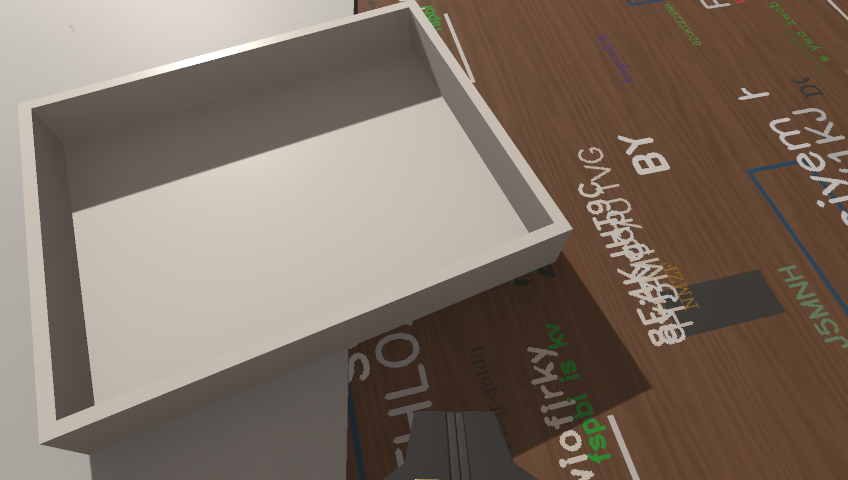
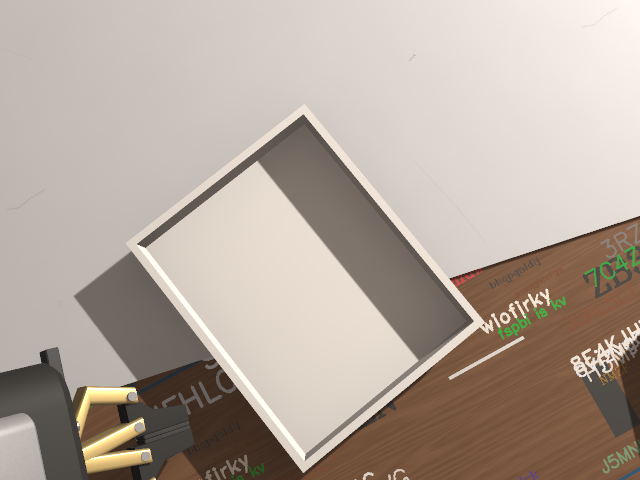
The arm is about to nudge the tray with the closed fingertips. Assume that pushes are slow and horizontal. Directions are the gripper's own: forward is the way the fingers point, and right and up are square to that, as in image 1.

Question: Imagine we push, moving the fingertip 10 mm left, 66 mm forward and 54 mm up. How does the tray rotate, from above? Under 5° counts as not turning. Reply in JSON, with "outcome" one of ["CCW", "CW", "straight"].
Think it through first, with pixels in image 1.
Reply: The push goes from (454, 427) to (417, 170).
In image 1, it goes mostly up.
The center of mass is at (287, 190). Projected to the push's height, it's at (285, 184).
The push's line passes right of the center of mass.
Pushing up, right of the center of mass, turns it counterclockwise.
Answer: {"outcome": "CCW"}

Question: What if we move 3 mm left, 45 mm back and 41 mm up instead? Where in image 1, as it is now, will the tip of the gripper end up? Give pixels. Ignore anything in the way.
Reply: (460, 417)

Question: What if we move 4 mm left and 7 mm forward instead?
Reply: (438, 408)

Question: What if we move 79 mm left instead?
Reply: (152, 425)

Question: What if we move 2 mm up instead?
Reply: (454, 420)
